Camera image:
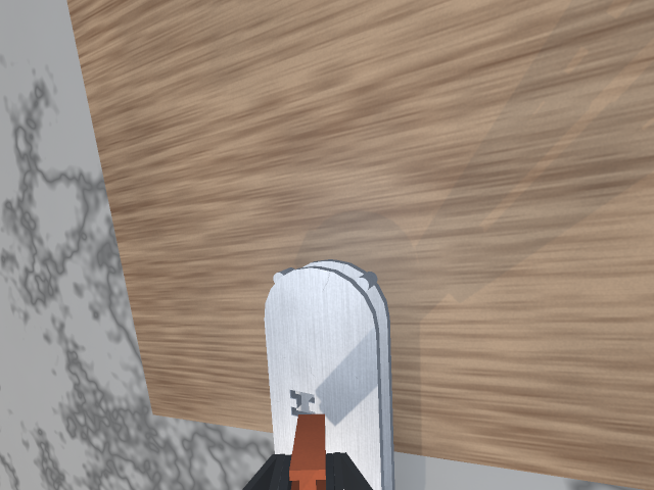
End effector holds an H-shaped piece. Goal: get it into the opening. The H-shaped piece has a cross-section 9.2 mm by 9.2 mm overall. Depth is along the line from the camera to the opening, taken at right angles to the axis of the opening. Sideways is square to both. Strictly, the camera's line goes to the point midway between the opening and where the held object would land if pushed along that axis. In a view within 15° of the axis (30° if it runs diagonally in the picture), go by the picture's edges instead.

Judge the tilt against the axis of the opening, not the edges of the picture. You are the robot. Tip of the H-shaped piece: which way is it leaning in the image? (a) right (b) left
b

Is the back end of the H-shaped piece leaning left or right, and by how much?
Right, 13°

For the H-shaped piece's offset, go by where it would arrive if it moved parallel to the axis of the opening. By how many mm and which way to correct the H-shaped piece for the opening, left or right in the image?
7.4 mm left

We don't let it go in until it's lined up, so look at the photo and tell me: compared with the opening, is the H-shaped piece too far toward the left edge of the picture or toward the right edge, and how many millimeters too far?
Toward the right edge, 7.4 mm

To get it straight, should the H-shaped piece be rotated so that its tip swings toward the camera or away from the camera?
Toward the camera

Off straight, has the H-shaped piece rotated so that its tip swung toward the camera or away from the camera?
Away from the camera

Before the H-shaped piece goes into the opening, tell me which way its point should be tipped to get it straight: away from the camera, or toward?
Toward
